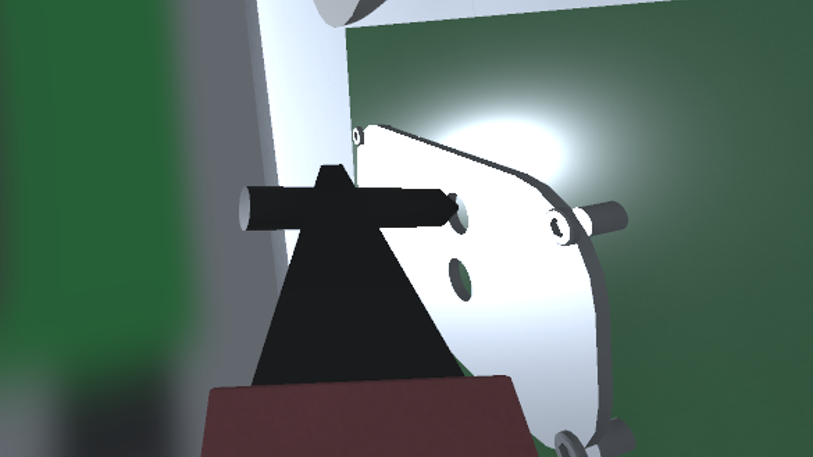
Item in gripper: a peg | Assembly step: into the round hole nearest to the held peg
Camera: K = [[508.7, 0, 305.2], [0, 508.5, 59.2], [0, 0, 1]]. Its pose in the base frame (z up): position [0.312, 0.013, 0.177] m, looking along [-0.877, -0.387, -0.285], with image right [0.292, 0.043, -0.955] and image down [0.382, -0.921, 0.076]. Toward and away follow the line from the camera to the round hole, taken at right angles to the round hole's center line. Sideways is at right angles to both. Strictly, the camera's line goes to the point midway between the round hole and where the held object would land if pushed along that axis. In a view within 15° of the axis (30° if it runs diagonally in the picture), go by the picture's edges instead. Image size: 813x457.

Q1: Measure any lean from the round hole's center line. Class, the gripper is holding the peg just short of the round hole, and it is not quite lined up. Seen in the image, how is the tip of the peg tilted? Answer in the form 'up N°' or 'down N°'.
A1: down 8°

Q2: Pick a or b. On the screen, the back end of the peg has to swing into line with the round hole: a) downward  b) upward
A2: a

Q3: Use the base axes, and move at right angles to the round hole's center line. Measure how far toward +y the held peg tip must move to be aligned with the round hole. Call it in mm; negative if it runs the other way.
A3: -1.8

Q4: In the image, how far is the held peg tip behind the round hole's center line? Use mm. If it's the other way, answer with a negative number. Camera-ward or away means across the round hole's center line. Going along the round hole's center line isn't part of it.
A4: -1.2

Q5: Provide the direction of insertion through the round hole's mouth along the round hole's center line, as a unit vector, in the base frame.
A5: [0.00, 0.00, -1.00]

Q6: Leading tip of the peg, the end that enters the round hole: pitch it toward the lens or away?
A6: Toward the lens

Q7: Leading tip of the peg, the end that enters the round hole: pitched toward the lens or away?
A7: Away

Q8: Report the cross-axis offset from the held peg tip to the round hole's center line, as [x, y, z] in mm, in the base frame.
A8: [0.0, -1.8, 0.0]
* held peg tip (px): (456, 207)
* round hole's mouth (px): (456, 213)
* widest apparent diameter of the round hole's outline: 44 px
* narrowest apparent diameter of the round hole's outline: 21 px
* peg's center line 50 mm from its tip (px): (251, 208)
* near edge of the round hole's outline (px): (467, 211)
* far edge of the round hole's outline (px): (446, 215)
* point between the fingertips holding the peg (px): (331, 190)

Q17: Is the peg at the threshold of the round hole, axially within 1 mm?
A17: yes
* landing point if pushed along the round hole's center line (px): (457, 207)
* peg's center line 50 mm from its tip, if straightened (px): (247, 245)
